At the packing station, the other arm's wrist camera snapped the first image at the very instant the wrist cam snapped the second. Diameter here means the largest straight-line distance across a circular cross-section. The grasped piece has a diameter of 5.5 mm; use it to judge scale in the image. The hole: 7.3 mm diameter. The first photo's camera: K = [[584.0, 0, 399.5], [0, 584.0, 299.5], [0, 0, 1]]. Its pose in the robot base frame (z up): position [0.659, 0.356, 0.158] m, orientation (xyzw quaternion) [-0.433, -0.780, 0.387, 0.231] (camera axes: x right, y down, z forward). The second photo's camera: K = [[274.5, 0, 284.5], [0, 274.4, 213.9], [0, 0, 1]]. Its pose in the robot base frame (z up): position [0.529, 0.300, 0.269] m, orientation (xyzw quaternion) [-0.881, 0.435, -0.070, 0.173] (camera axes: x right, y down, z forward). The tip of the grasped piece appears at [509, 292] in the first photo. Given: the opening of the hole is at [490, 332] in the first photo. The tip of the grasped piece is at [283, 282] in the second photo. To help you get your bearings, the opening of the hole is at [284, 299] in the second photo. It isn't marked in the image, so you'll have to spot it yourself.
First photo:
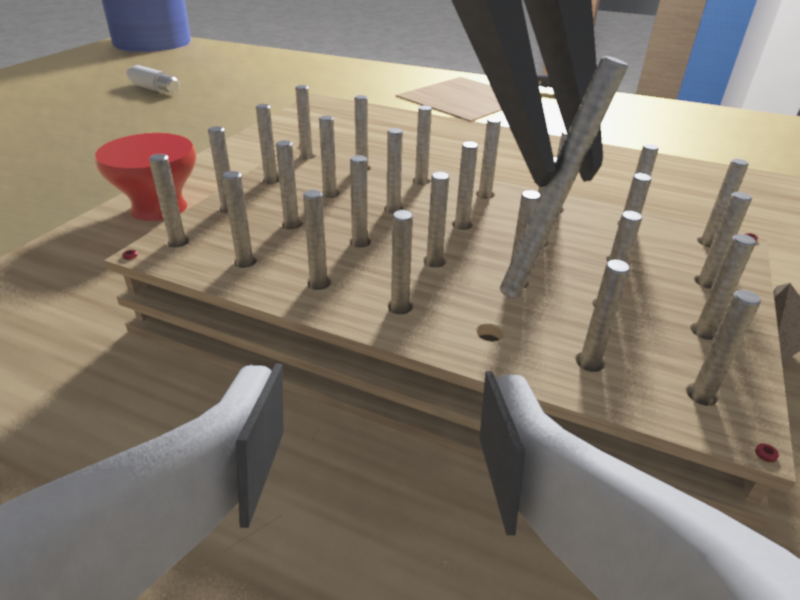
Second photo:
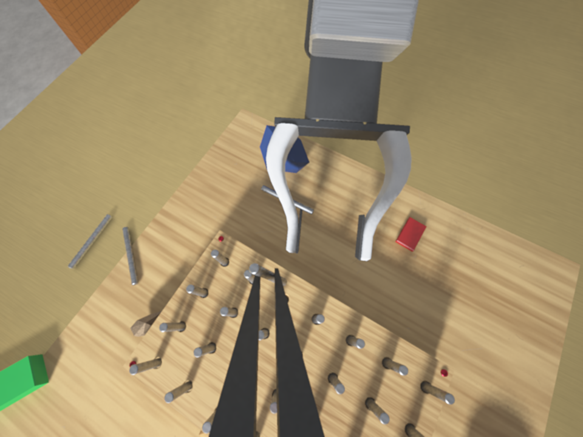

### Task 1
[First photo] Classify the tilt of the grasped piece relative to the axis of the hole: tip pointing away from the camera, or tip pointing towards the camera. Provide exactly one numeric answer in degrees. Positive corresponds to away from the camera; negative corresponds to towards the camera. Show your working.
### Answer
If it were straight, the grasped piece would be seen about 55° from end-on
It's seen about 61° from end-on
Its rear end leans 61 - 55 = 6° away from the camera, so its tip points towards the camera
So: -6
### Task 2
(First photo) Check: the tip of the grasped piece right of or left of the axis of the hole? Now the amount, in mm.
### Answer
3.3 mm right
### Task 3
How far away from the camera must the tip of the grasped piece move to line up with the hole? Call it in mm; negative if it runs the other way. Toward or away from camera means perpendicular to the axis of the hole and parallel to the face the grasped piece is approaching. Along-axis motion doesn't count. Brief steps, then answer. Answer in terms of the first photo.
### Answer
Tip at [509, 292], hole at [490, 332]
Gap along the axis ≈ 20.5 mm
Pushed straight in, it lands at [498, 355]
Its miss has a component of 21.7 px towards the camera
Scale that way ≈ 2.35 px/mm
Offset = 21.7 / 2.35 = 9.2 mm
So: 9.2
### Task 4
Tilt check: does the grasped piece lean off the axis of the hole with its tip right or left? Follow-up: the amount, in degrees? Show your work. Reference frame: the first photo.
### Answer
Tip at [509, 292]
50 mm back along its center line: [601, 90]
If it were straight, that would be at [544, 83]
The difference has a component of 59.4 px right
At about 5.24 px/mm, that's 59.4 / 5.24 = 11.3 mm
Its rear end leans asin(11.3 / 50) = 13° that way, so its tip points left
So: 13° left
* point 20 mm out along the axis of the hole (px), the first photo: [499, 272]
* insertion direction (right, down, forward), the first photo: [-0.03, 0.81, 0.59]
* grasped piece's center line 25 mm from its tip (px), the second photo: [272, 276]
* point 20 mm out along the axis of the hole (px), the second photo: [283, 296]
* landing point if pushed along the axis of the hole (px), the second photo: [284, 285]
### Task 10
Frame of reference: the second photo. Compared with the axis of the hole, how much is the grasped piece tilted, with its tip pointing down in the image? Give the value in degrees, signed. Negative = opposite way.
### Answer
0
